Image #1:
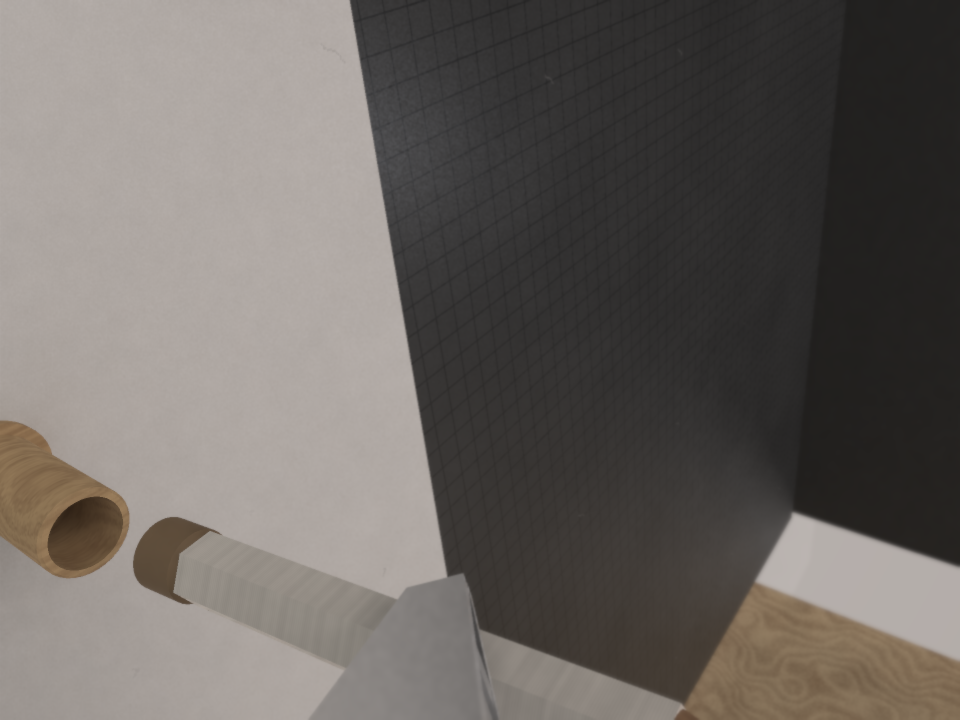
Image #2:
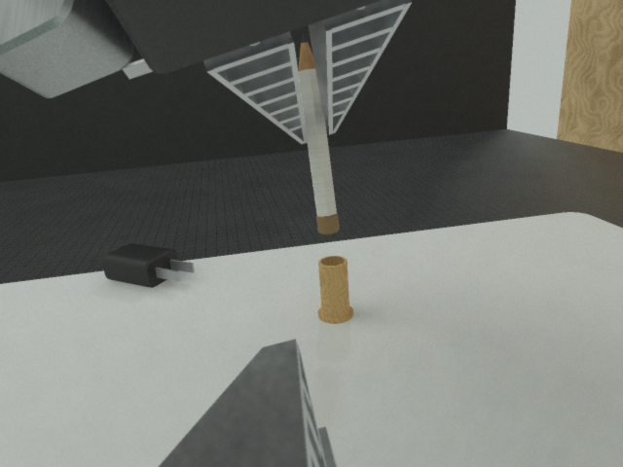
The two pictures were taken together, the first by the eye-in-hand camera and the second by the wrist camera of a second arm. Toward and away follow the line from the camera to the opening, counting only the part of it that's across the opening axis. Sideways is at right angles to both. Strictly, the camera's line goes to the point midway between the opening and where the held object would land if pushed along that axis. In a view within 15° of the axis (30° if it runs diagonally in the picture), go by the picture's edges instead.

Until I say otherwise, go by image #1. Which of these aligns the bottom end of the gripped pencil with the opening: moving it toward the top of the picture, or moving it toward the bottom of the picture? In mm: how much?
3.4 mm down

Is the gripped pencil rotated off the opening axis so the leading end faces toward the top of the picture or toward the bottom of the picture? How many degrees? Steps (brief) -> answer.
Leading end at (160, 551)
50 mm back along its center line: (447, 666)
If it were straight, that would be at (423, 715)
The difference has a component of 54.2 px toward the top of the picture
At about 9.58 px/mm, that's 54.2 / 9.58 = 5.7 mm
Its back end leans asin(5.7 / 50) = 7° that way, so its leading end points toward the bottom of the picture
So: 7° down

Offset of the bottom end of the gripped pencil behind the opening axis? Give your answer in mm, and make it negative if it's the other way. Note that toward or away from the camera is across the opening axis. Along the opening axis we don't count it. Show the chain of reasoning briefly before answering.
Image #1: leading end at (160, 551), opening at (86, 533)
Image #2: leading end at (329, 231), opening at (332, 260)
Let g be the gap along the axis, d the offset away from image #1's camera, and s the offset downward in image #1
s ≈ -3.4 mm
In image #1 it looks 9.6 mm out along the axis: 0.61 g + 0.79 d + 0.02 s = 9.6
In image #2 it looks 14.4 mm out along the axis: 0.92 g + 0.23 d - 0.32 s = 14.4
Solving: g = 14.1 mm, d = 1.3 mm
So: 1.3
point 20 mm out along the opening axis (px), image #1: (163, 584)
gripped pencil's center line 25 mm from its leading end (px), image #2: (322, 181)
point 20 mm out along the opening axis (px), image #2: (330, 222)
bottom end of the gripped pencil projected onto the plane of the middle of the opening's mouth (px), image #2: (330, 258)
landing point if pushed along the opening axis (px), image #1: (108, 518)

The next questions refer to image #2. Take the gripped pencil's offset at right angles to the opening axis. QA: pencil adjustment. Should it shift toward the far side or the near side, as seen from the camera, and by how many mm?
Near side, 3.6 mm

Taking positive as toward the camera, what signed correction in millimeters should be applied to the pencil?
+3.6 mm
